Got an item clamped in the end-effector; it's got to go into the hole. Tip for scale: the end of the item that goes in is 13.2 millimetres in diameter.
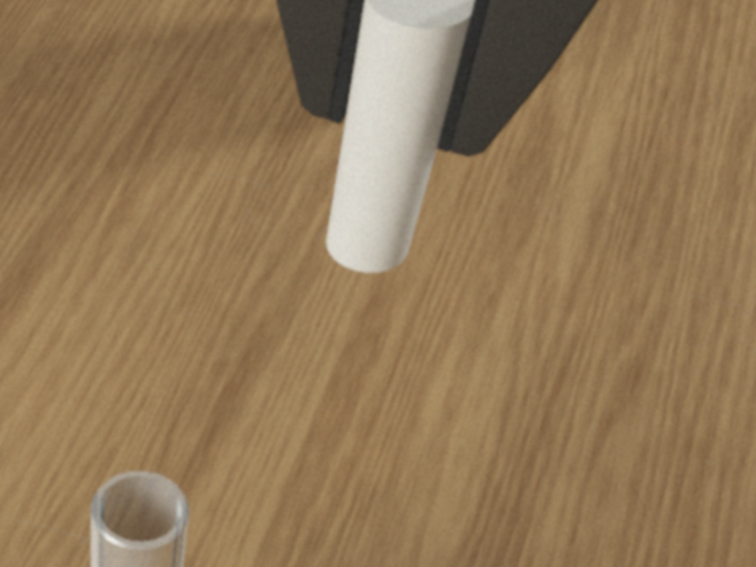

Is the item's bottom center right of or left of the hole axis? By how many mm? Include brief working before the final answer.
Bottom at [367, 244], hole at [140, 508]
Gap along the axis ≈ 41.7 mm
Pushed straight in, it lands at [327, 419]
Its miss has a component of 172.3 px right
Scale that way ≈ 5.7 px/mm
Offset = 172.3 / 5.7 = 30.2 mm
Answer: right, 30.2 mm
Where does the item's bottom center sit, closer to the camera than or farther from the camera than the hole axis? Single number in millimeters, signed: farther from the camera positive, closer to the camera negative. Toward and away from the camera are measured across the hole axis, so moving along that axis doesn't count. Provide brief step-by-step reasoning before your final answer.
Bottom at [367, 244], hole at [140, 508]
Gap along the axis ≈ 41.7 mm
Pushed straight in, it lands at [327, 419]
Its miss has a component of 113.3 px farther from the camera
Scale that way ≈ 4.43 px/mm
Offset = 113.3 / 4.43 = 25.6 mm
Answer: +25.6
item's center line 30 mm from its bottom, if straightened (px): [405, 77]
